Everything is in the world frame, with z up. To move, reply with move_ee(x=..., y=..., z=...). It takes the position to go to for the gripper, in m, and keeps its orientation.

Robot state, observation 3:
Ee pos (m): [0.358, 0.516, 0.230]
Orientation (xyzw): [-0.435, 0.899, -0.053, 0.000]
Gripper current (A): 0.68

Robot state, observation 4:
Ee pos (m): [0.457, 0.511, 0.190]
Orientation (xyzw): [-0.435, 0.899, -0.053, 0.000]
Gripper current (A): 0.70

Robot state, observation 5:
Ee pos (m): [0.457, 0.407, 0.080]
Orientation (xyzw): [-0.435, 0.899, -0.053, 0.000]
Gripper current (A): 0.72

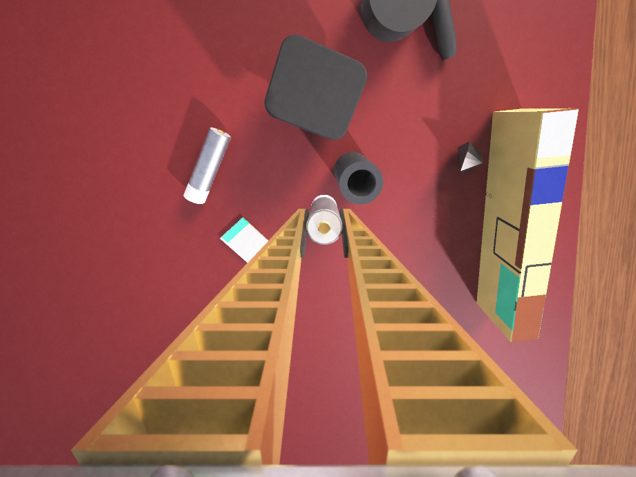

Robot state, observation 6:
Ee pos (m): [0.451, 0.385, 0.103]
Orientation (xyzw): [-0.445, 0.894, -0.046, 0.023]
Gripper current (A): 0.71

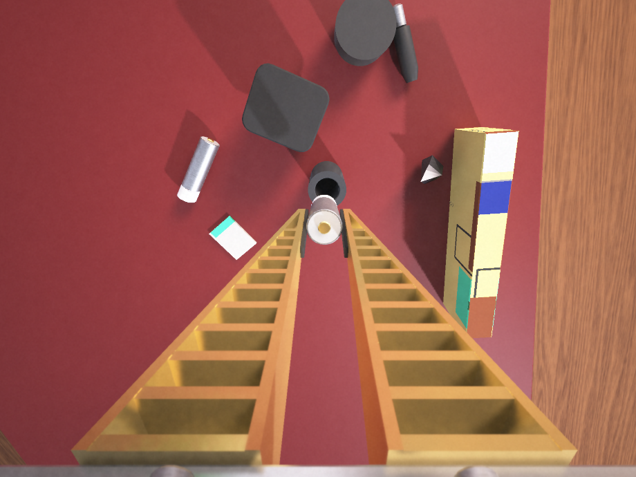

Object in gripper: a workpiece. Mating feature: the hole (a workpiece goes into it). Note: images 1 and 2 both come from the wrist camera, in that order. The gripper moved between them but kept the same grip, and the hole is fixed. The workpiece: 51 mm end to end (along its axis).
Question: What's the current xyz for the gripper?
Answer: [0.451, 0.385, 0.103]
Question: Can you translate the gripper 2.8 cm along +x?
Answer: move_ee(x=0.479, y=0.385, z=0.103)
